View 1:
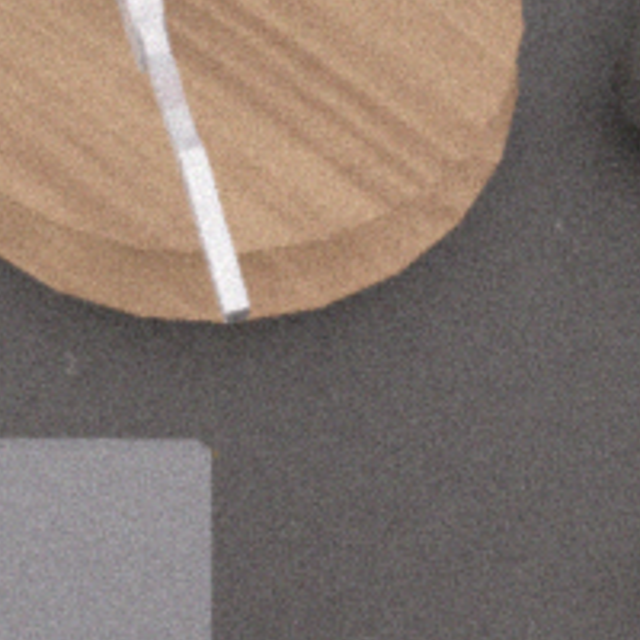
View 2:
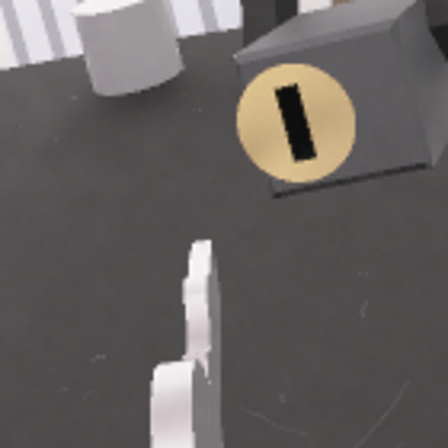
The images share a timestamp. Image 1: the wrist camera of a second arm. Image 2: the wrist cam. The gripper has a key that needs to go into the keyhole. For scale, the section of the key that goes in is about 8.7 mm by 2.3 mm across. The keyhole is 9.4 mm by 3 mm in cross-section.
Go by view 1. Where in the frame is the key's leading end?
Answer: (237, 315)
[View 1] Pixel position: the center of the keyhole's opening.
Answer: (133, 454)
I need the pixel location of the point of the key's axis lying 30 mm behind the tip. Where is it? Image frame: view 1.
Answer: (162, 70)
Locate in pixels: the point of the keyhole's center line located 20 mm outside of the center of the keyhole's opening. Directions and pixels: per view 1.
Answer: (134, 231)
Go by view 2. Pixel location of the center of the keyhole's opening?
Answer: (295, 123)
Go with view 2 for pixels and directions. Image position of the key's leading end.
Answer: (203, 251)
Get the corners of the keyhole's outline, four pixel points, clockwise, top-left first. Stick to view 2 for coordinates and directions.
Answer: (273, 88), (297, 83), (317, 157), (294, 162)
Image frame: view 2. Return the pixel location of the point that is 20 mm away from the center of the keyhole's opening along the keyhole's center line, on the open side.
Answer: (253, 164)
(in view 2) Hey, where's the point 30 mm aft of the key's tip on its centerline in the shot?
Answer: (201, 401)
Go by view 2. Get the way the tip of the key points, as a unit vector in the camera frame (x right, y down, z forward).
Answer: [-0.02, -0.55, 0.84]
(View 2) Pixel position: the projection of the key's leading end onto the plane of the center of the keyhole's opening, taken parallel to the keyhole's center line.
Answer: (238, 214)
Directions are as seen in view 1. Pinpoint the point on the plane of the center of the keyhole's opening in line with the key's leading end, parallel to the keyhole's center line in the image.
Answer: (238, 470)
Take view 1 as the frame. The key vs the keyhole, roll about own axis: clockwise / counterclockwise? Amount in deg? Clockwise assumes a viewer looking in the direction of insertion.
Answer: clockwise, 7°
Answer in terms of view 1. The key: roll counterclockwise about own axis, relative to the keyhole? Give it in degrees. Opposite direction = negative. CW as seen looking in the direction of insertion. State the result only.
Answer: -7
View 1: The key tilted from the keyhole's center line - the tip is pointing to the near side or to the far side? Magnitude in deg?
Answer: near side, 13°
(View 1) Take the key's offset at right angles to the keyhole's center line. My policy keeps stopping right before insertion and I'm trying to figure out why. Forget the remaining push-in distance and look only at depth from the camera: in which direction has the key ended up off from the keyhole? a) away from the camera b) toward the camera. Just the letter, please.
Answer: a
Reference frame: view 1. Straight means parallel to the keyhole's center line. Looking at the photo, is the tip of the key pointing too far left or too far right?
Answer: It's pointing too far right.
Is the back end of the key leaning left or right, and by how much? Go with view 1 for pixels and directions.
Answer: Left, 14°
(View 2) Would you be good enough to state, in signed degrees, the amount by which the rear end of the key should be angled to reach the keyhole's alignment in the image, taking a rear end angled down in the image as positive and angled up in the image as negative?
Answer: -10°
